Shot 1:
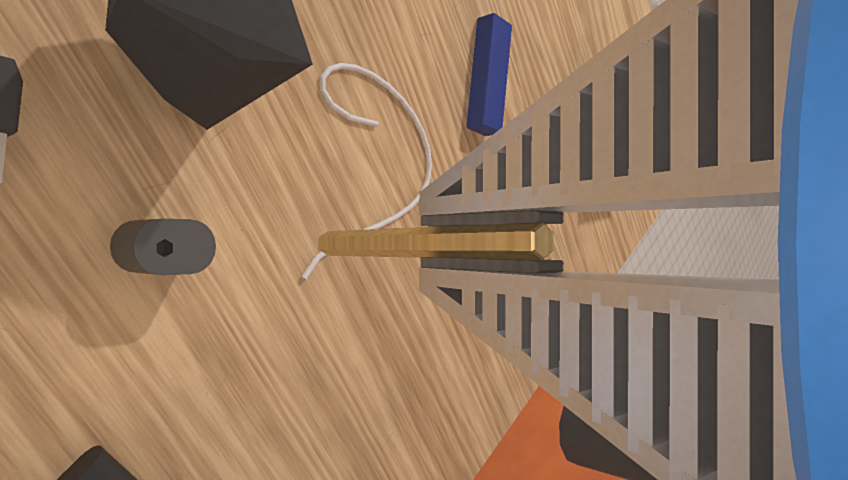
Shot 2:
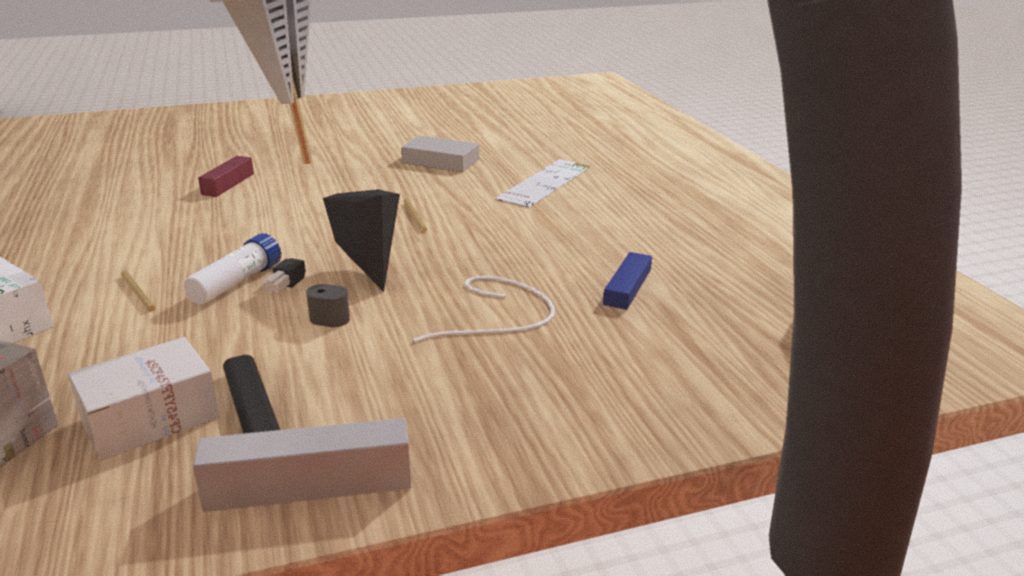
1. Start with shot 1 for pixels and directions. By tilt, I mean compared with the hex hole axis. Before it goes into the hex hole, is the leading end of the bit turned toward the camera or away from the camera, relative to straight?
away

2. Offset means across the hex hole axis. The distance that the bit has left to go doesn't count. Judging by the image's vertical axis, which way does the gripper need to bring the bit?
Down

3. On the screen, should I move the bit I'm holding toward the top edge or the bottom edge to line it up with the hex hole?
bottom

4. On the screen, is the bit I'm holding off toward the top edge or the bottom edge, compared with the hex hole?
top
